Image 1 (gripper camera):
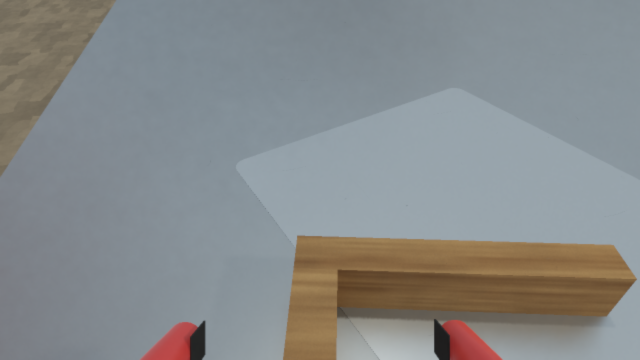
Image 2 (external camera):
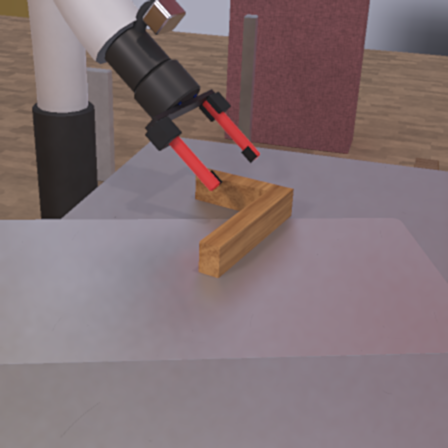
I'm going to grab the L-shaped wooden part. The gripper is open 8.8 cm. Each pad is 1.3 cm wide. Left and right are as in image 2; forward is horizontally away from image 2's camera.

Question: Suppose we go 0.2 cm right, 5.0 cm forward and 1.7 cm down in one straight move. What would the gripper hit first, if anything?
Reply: The L-shaped wooden part
